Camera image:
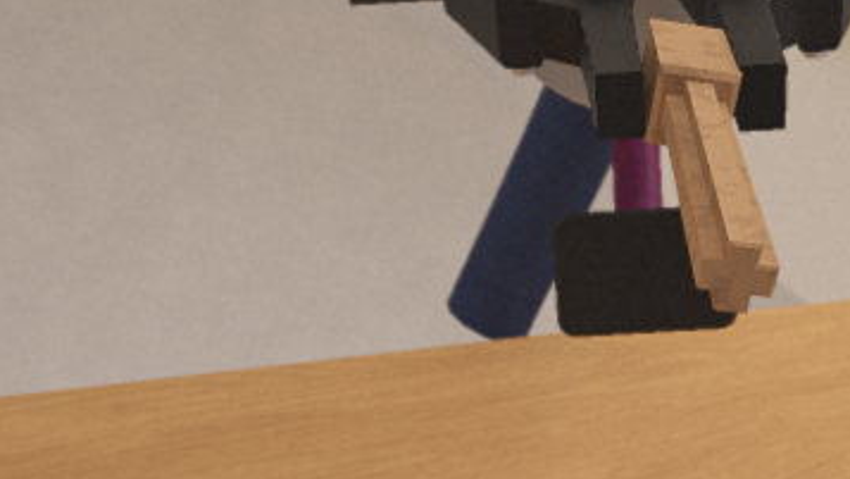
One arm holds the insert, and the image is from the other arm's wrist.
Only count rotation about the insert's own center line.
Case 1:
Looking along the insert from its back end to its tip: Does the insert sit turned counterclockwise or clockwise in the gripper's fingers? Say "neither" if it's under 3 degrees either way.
counterclockwise
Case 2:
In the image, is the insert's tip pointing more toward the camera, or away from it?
toward
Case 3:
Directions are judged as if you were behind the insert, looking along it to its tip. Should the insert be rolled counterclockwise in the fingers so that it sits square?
no
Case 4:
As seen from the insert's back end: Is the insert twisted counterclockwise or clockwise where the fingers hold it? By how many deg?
counterclockwise, 12 degrees
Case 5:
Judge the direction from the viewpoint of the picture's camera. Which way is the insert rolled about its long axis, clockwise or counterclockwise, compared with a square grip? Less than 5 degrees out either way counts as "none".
clockwise
